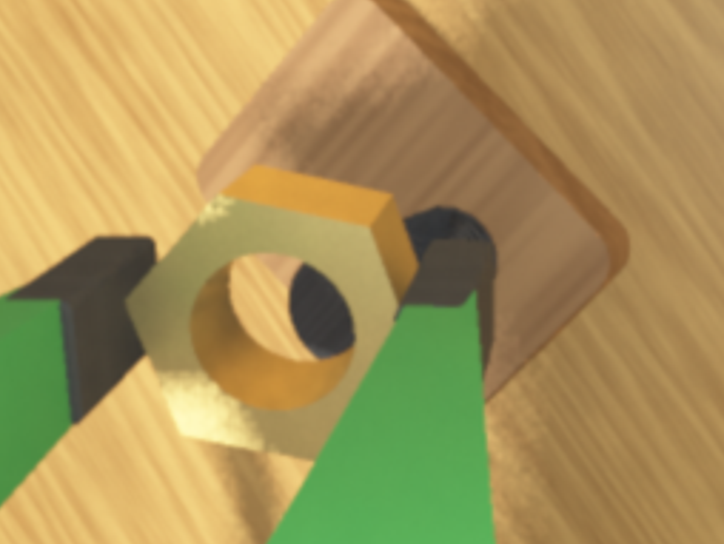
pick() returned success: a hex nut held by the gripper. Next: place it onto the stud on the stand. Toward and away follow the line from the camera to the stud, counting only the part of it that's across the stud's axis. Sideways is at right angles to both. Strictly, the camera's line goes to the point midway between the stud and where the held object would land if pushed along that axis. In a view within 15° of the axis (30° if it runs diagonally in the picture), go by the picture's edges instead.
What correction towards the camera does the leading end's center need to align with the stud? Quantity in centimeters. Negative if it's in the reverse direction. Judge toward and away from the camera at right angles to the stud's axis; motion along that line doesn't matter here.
-0.57
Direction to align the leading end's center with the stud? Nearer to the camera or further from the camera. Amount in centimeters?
0.57 cm further
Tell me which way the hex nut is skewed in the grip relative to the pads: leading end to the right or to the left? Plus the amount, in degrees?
0°
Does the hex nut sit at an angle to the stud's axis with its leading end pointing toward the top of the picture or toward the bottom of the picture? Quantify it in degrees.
12° up
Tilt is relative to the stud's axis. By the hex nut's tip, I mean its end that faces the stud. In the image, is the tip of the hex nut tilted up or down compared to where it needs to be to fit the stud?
up
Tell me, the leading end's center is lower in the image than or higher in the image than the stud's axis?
higher
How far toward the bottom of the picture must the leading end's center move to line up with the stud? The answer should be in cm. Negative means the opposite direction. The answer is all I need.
0.47
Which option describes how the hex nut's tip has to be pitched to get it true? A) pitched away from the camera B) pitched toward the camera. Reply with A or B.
B
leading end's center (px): (305, 290)
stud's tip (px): (342, 309)
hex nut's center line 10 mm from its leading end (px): (286, 314)
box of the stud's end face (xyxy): [288, 250, 397, 367]
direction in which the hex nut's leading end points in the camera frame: [0.02, -0.26, 0.97]
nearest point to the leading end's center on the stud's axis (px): (286, 336)
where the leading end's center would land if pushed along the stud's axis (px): (360, 267)
